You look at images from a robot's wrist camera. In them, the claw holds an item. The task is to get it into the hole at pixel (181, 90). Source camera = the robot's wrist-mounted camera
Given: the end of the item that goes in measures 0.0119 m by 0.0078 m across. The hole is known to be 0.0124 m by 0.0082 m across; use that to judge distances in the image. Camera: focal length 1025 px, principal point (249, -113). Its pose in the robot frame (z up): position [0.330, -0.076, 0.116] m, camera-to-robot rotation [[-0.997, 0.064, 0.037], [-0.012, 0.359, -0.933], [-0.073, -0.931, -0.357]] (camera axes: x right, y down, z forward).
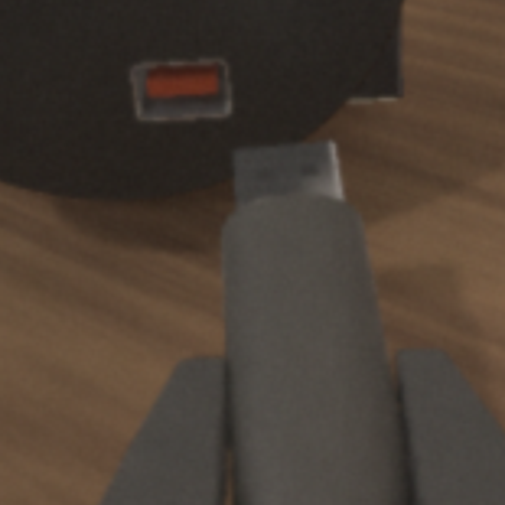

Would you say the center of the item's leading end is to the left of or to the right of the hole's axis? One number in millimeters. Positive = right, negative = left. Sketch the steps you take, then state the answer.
Tip at (284, 167), hole at (181, 90)
Gap along the axis ≈ 18.7 mm
Pushed straight in, it lands at (281, 83)
Its miss has a component of 99.7 px right
Scale that way ≈ 7.33 px/mm
Offset = 99.7 / 7.33 = 13.6 mm
Final answer: 13.6

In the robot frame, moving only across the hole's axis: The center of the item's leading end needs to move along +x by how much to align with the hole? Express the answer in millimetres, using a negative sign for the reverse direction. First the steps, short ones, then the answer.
Move right ≈ -13.6 mm, along [-0.99, 0.00, -0.12]
Move to the far side ≈ 2.0 mm, along [0.12, 0.00, -0.99]
x: -13.6 × -0.99 + 2.0 × 0.12 = 13.7 mm
Final answer: 13.7

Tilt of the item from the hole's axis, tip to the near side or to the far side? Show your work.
If it were straight, the item would be seen about 36° from end-on
It's seen about 47° from end-on
Its tail end leans 47 - 36 = 11° to the far side, so its tip points to the near side
Final answer: Near side

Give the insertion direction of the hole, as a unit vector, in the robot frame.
[0.00, -1.00, 0.00]

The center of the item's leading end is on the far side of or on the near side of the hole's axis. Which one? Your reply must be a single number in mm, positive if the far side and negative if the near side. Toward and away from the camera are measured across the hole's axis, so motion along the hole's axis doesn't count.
-2.0

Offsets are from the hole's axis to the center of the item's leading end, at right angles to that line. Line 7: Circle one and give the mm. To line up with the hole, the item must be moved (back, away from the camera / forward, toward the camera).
Back, away from the camera, 2.0 mm

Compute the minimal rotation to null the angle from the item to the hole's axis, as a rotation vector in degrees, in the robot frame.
[10, 0, -3]

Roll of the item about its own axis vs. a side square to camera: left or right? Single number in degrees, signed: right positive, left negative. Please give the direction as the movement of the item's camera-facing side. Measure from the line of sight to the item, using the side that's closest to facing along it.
2

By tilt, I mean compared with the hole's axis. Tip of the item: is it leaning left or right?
Left.
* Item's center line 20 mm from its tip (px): (301, 313)
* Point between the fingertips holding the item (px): (311, 372)
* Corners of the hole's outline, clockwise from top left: (133, 67), (224, 61), (229, 113), (140, 118)
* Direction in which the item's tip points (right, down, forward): [-0.06, -0.52, 0.85]
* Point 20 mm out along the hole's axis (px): (169, 182)
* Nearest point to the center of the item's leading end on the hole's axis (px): (170, 175)
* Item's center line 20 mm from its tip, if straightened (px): (288, 288)
